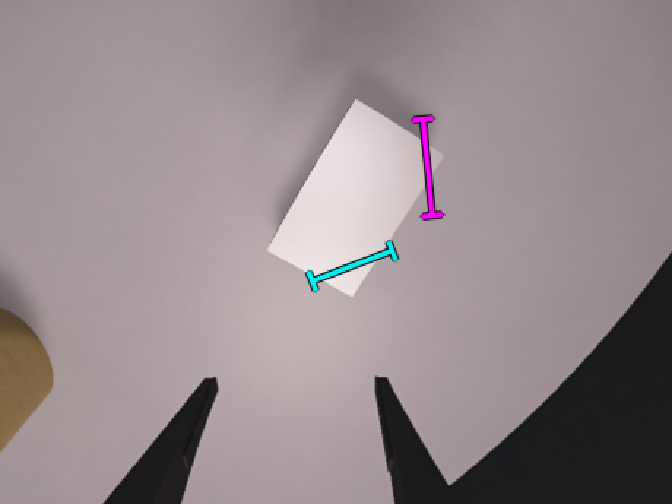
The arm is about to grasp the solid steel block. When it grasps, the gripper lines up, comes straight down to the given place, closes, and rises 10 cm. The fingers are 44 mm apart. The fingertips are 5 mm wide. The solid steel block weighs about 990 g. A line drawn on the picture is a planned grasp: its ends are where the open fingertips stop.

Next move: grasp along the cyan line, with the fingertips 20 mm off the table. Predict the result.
It slips out as the fingers close.
